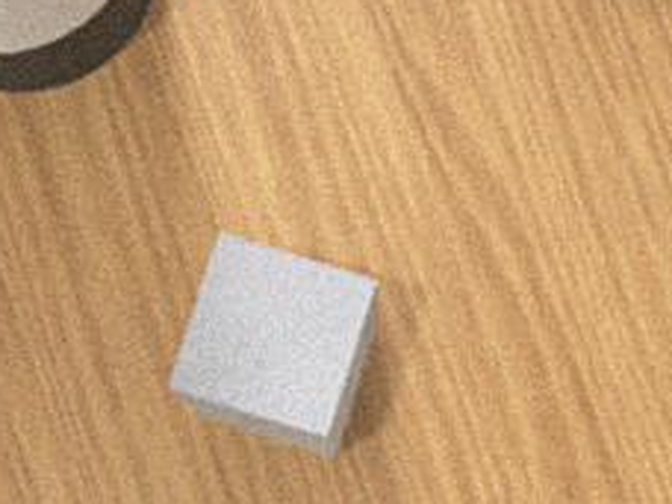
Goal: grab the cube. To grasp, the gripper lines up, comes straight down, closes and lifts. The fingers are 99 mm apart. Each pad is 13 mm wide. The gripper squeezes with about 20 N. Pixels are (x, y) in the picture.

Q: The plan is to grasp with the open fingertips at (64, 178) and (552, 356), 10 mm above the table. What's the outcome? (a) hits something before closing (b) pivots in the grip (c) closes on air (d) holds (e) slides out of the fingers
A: d
